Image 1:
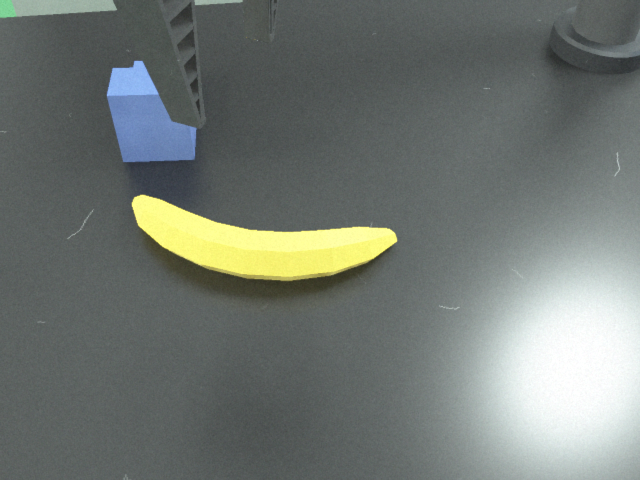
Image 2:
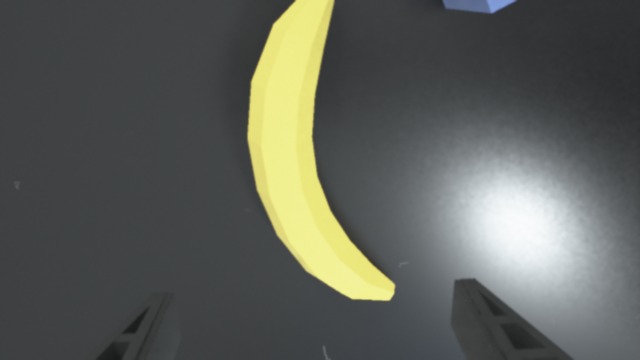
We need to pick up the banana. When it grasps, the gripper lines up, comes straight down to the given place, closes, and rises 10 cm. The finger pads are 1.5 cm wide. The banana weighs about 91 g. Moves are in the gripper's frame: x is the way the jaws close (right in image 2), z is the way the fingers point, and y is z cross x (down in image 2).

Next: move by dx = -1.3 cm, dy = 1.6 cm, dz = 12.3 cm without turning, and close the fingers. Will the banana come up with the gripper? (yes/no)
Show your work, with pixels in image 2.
Open fingertips: (216, 190) and (357, 184)
Their height above the table: 1.0 cm
Way in: clear.
The fingers overlap it by 1.7 cm from their tips.
Width at the pads: 3.5 cm
Once gripped, the pads press on it about 5° from head-on.
Weight: about 91 g
Center of mass: (305, 178), 1.0 cm horizontally from the middle of where it's gripped
The pads can hold that.
Answer: yes

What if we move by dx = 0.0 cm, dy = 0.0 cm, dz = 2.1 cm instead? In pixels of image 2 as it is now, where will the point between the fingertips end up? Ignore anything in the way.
(314, 266)

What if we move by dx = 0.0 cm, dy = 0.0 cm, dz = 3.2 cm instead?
(313, 248)

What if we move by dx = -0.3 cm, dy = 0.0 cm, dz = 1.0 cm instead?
(305, 287)

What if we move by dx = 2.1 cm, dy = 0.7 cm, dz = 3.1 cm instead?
(376, 263)

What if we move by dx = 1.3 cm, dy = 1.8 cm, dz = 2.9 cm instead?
(353, 297)

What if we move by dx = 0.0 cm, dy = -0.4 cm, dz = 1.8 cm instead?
(313, 261)

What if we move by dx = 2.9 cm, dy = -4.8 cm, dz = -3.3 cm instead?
(483, 188)
